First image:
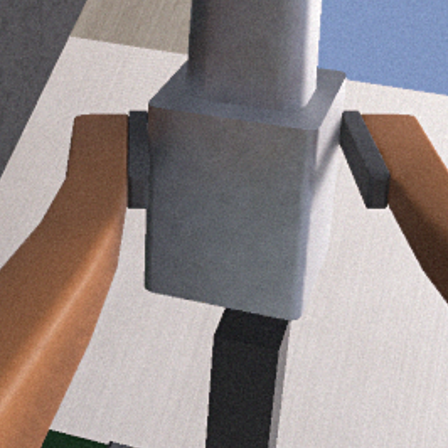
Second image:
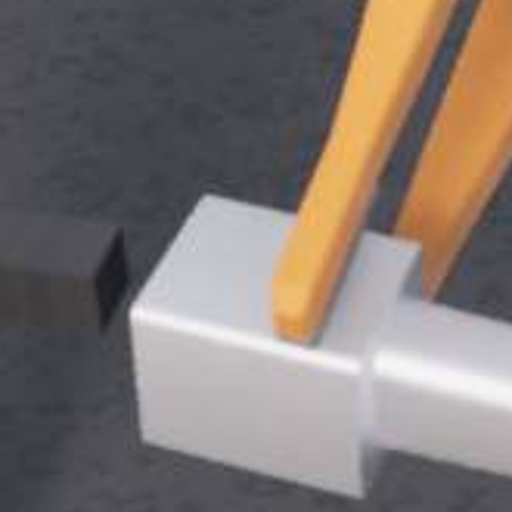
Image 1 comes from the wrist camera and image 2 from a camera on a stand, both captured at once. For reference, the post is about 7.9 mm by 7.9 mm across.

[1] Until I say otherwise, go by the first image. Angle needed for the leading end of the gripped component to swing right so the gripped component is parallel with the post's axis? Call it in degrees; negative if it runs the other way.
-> -1.0
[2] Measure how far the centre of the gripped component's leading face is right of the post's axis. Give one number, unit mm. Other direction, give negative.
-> -2
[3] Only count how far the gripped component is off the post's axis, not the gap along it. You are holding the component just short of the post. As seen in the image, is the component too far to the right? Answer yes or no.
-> No
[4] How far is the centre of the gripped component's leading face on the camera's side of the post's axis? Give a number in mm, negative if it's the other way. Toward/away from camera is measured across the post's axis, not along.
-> -2
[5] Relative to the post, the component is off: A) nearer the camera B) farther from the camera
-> B
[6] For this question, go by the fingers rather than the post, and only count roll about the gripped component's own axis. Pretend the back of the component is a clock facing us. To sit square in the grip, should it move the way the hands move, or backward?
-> It should move backward, 19.2°.
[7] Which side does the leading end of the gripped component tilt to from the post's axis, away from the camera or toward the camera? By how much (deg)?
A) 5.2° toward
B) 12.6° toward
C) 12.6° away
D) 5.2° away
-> A
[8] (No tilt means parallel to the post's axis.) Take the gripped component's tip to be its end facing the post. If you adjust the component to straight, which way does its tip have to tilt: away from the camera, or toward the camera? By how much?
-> Away from the camera, 5.2 degrees
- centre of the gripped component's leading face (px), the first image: (239,268)
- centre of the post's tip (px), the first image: (253,323)
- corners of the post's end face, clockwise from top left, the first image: (229,297), (292,310), (279,350), (213,335)
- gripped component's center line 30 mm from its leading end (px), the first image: (255,25)
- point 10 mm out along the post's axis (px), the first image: (260,254)
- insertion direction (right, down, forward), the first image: [-0.02, 0.86, 0.50]
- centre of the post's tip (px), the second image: (112,280)
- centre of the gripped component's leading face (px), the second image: (174,316)
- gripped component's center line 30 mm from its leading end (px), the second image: (463,388)
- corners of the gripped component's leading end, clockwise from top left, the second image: (206,188), (216,323), (142,447), (127,310)
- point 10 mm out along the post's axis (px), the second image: (208,294)
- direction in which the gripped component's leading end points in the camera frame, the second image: [-0.95, -0.19, 0.26]
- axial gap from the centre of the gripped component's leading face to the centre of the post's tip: 7 mm
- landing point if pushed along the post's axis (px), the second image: (110,307)
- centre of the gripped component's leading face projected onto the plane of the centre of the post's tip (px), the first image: (235,312)
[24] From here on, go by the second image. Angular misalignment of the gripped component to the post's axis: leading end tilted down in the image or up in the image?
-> up
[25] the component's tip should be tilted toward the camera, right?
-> yes
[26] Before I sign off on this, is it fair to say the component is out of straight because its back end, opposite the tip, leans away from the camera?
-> No
